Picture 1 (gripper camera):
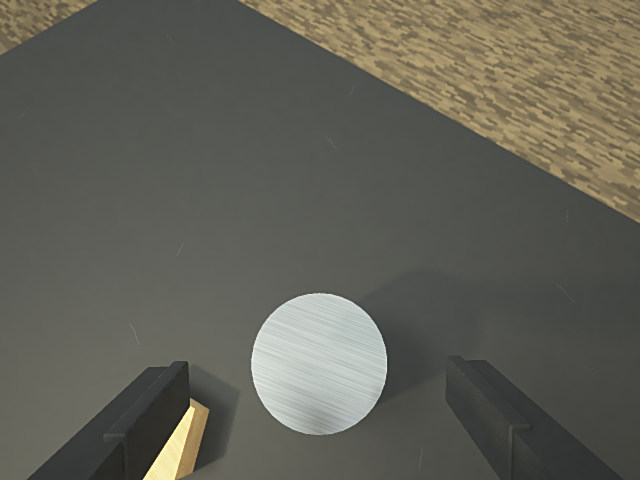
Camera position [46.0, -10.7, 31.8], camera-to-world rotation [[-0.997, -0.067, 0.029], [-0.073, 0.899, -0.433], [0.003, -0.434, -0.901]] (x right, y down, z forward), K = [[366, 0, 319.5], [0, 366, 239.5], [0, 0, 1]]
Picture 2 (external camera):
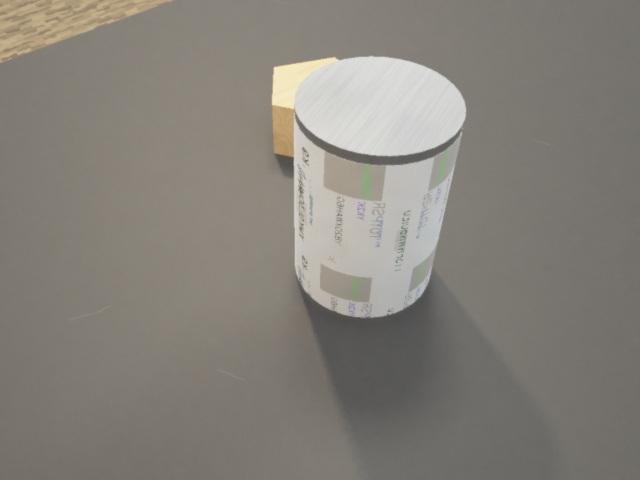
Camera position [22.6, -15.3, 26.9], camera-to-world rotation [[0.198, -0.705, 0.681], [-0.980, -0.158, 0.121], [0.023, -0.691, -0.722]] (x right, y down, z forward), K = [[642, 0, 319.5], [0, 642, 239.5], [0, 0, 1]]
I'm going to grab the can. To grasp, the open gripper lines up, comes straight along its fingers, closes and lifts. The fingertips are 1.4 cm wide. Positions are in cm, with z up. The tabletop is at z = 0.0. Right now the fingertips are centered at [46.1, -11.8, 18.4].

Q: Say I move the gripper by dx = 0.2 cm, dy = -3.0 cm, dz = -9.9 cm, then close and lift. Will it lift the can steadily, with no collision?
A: Yes.
